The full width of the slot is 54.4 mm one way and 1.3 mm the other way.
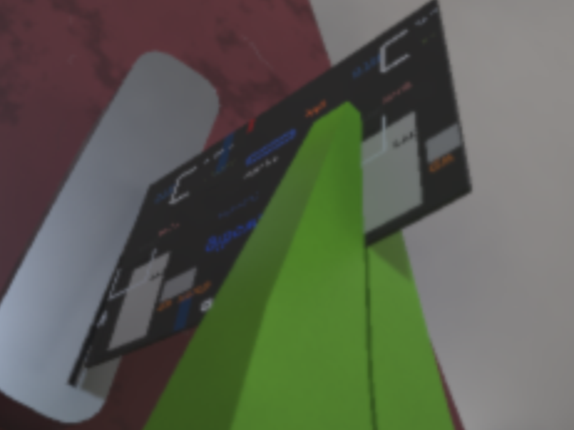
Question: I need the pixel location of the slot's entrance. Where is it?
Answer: (114, 281)
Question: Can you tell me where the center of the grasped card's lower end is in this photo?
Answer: (119, 268)
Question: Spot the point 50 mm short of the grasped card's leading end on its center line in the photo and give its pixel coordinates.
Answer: (286, 175)
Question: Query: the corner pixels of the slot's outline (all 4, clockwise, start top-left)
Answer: (148, 195), (153, 198), (76, 381), (70, 378)
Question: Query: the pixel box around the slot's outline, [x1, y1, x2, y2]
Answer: [70, 195, 153, 381]
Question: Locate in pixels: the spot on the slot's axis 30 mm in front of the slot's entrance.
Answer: (166, 233)
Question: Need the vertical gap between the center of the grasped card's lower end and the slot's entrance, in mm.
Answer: 5.8 mm
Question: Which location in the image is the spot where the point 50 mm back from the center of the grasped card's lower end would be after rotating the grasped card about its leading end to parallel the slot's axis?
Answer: (223, 168)
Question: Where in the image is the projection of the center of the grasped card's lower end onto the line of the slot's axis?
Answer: (123, 273)
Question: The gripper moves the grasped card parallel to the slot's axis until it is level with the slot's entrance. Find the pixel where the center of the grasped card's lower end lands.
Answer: (111, 276)
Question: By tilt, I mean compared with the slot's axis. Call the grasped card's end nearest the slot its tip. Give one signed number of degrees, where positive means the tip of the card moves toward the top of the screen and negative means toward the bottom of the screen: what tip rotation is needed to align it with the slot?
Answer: 7
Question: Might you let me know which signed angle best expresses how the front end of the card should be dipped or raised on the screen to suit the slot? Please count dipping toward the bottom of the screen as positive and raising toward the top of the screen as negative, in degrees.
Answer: -7°
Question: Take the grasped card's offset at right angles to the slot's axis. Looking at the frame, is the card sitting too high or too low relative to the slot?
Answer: Too high
